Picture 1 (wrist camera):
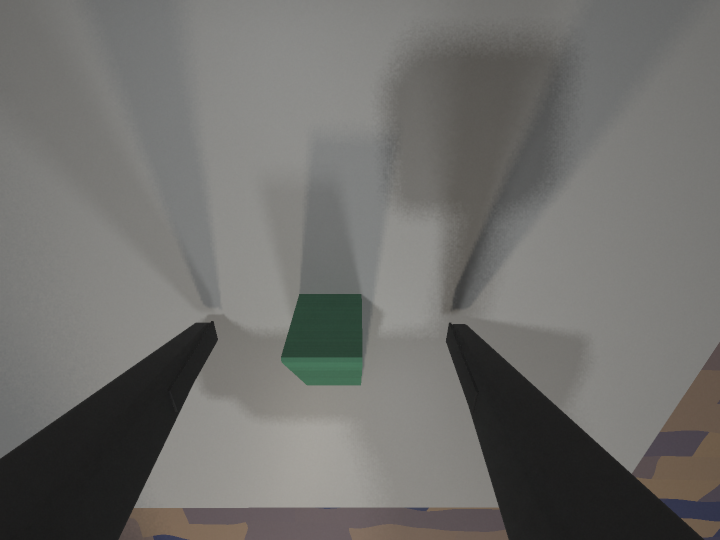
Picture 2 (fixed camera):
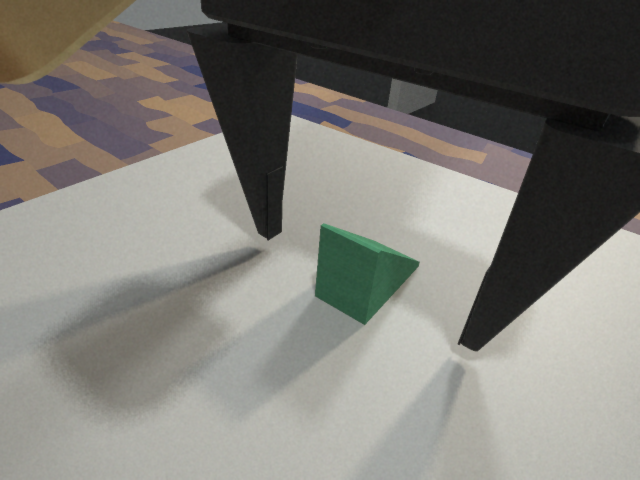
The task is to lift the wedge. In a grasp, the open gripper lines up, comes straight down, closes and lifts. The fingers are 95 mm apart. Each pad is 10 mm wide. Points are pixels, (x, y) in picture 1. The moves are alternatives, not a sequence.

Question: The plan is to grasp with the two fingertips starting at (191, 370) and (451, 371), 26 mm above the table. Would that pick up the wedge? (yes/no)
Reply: yes

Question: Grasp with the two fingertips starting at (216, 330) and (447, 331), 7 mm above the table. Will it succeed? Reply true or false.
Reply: true

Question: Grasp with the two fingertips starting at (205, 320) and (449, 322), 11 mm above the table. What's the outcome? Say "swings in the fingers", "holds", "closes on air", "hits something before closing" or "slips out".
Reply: holds

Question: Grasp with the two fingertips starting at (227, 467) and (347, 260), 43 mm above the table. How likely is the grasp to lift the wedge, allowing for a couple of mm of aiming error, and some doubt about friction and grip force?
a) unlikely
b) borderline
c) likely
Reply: a

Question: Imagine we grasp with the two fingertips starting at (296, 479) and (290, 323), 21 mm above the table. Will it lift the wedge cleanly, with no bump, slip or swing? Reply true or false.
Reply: false

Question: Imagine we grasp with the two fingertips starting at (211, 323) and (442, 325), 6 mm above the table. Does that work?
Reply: Yes

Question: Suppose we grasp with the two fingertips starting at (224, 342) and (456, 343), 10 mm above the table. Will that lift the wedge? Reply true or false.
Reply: true

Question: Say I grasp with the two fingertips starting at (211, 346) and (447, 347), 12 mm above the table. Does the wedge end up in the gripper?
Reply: Yes
